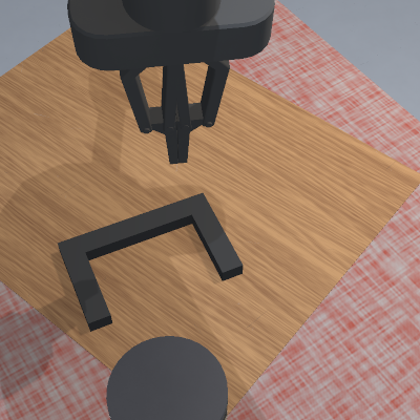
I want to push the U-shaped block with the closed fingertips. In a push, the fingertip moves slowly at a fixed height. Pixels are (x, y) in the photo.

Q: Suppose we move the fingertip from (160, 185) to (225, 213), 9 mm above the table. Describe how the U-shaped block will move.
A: It slides, and turns clockwise by about 15° (seen from above).
